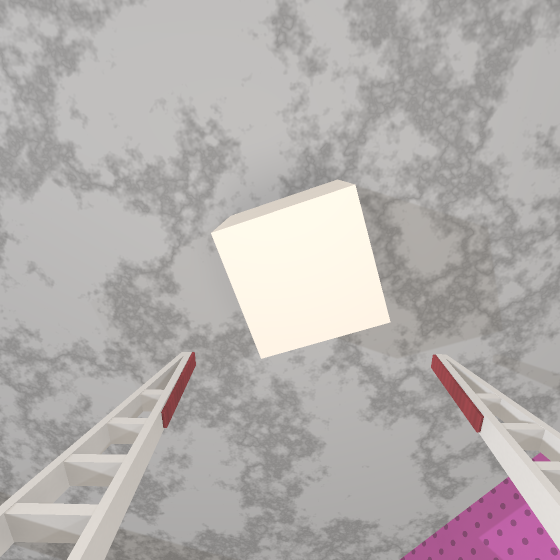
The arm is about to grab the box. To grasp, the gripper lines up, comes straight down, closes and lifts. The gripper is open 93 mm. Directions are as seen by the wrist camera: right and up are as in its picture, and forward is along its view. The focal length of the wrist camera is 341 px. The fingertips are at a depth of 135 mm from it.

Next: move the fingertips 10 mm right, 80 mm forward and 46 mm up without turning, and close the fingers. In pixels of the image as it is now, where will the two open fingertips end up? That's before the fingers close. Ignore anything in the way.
[242, 257] and [390, 257]

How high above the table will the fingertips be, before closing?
32 mm

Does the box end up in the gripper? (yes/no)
no
